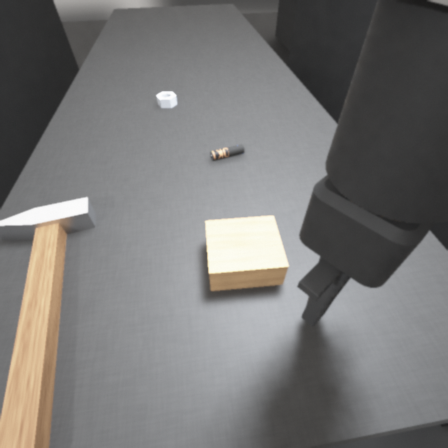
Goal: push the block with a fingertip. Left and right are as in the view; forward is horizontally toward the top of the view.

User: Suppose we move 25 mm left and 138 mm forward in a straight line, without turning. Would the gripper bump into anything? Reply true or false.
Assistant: true
